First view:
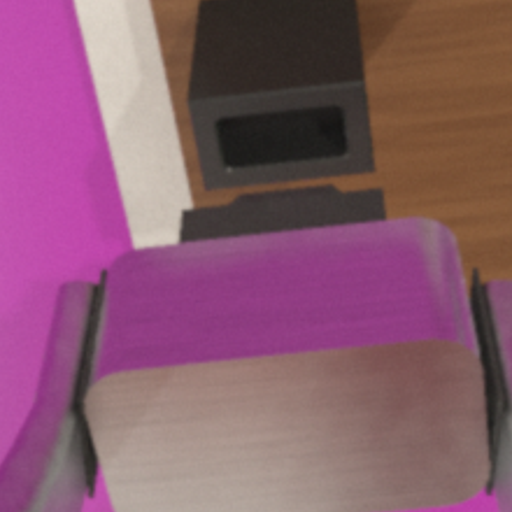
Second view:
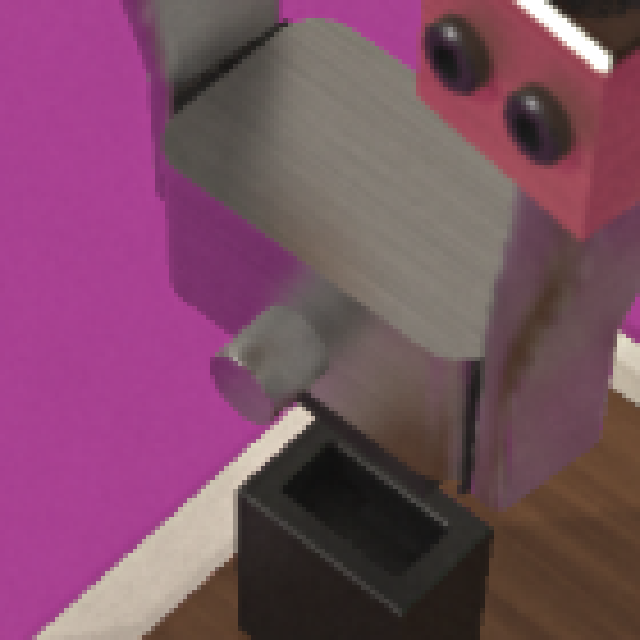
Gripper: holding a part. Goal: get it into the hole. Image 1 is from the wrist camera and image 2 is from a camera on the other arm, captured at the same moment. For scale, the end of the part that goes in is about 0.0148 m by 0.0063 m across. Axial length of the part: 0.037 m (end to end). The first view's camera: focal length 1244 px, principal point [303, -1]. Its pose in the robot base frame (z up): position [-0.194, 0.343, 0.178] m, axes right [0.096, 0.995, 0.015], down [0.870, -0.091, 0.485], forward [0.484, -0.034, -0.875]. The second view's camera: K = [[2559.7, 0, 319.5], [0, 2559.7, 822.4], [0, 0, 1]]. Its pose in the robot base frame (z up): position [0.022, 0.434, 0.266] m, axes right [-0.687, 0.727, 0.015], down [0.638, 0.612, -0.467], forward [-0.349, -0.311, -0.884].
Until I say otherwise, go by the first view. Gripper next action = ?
It's lined up and straight, so slide it straight in.
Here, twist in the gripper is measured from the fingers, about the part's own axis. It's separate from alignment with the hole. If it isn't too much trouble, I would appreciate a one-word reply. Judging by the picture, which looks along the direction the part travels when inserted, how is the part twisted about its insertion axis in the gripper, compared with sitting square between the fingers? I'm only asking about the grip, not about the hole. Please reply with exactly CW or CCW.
CCW
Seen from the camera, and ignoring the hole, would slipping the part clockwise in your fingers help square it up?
Yes
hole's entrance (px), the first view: [282, 138]
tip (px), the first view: [288, 204]
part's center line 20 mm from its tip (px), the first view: [289, 319]
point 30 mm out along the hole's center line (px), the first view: [283, 294]
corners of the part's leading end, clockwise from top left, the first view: [239, 194], [332, 183], [336, 215], [244, 225]
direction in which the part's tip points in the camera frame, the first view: [-0.02, -0.48, 0.87]
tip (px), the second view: [371, 433]
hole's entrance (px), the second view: [364, 507]
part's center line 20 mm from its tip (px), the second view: [379, 305]
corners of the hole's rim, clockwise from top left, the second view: [278, 486], [330, 439], [450, 527], [398, 576]
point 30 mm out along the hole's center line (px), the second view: [373, 326]
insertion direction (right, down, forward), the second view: [-0.02, 0.47, 0.88]
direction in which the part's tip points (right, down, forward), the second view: [-0.02, 0.46, 0.89]
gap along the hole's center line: 13.8 mm
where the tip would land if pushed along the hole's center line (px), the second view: [367, 511]
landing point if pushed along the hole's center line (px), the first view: [287, 139]
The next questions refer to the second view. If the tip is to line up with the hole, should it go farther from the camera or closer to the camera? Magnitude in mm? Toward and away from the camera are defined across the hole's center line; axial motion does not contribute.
0.5 mm farther
